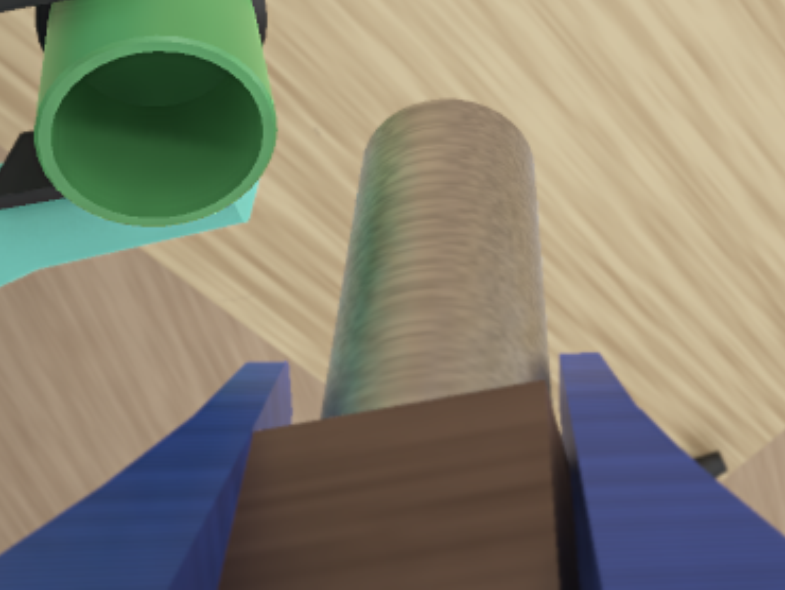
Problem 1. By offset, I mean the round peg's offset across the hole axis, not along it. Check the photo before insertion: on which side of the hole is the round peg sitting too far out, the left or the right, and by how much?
The right, 28.0 mm
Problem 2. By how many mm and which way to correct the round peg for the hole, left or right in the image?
28.0 mm left
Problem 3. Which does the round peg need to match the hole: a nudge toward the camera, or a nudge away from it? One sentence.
It needs a nudge toward the camera.
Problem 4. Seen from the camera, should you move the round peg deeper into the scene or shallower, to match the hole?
Shallower
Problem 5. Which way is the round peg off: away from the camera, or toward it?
away
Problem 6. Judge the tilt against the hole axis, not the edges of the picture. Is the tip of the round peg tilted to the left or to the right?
The tip is tilted to the right.
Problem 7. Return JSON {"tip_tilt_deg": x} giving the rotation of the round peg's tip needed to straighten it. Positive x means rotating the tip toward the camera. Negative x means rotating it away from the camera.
{"tip_tilt_deg": 3}
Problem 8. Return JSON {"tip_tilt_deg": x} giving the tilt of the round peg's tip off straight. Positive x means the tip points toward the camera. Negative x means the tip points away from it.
{"tip_tilt_deg": -3}
